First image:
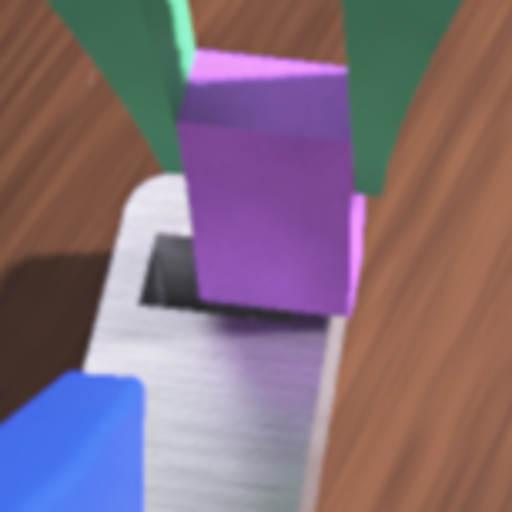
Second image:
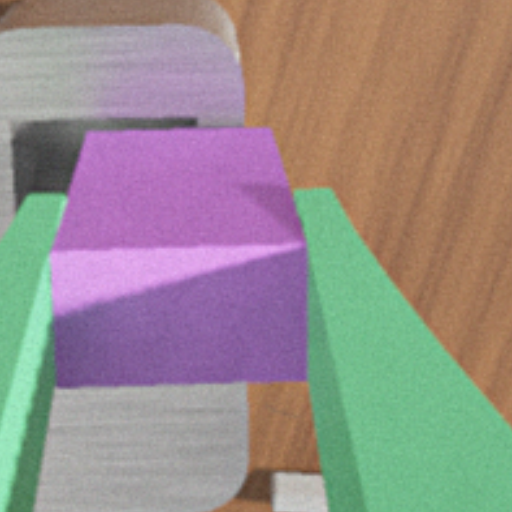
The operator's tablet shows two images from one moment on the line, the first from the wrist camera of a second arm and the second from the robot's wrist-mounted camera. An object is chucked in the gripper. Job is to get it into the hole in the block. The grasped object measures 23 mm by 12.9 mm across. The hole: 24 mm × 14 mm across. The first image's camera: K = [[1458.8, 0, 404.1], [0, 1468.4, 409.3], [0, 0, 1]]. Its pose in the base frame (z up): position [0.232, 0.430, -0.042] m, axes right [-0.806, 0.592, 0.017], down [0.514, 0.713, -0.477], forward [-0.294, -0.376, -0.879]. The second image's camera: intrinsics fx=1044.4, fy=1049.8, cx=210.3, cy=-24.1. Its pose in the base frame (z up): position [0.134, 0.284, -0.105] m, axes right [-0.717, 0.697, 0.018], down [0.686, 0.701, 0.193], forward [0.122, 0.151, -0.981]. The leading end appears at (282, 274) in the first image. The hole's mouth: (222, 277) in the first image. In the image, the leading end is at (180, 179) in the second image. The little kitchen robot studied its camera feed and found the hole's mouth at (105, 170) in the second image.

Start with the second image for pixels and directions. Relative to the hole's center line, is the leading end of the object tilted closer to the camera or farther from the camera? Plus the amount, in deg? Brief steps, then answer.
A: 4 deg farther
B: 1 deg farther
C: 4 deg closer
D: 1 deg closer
Leading end at (180, 179)
30 mm back along its center line: (180, 277)
If it were straight, that would be at (176, 296)
The difference has a component of 19.0 px closer to the camera
At about 9.45 px/mm, that's 19.0 / 9.45 = 2.0 mm
Its back end leans asin(2.0 / 30) = 4° that way, so its leading end points farther from the camera
Answer: A
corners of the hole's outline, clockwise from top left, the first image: (155, 232), (304, 248), (291, 323), (137, 306)
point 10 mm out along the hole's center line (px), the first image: (215, 239)
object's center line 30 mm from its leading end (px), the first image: (275, 140)
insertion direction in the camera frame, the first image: [-0.02, 0.48, 0.88]
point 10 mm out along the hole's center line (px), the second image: (98, 201)
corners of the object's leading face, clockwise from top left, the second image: (87, 132), (269, 127), (271, 226), (91, 231)
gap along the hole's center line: 3.0 mm
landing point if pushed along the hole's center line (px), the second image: (180, 170)
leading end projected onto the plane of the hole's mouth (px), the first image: (283, 285)
